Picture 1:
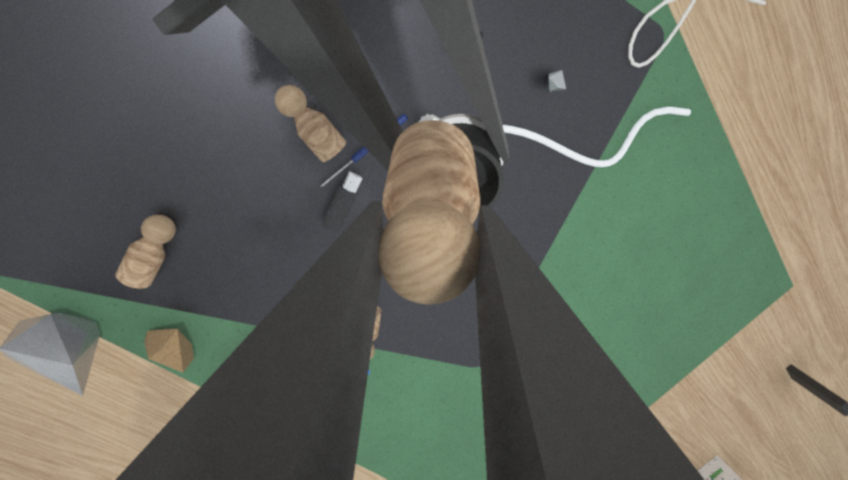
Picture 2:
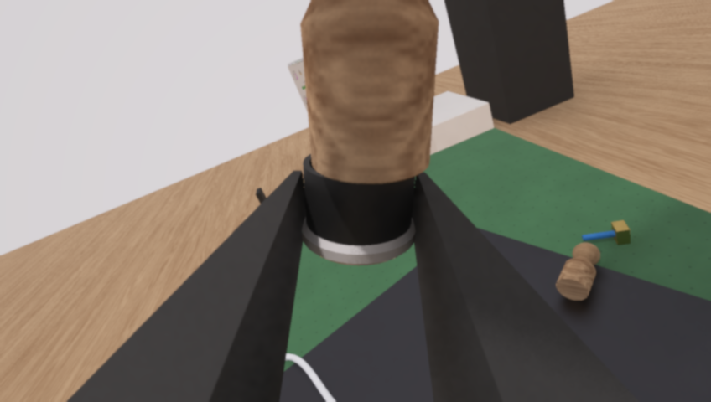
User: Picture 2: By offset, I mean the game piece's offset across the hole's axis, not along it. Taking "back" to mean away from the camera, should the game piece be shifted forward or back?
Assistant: back

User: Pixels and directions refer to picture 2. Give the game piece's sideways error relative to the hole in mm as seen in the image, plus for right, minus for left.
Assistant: +2.8 mm

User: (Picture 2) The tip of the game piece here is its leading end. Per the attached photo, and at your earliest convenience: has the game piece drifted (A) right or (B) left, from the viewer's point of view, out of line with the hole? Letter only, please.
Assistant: A

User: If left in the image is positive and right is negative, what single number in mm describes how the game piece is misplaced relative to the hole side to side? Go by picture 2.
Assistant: -2.8 mm

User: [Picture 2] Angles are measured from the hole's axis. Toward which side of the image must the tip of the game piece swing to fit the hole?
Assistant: Left
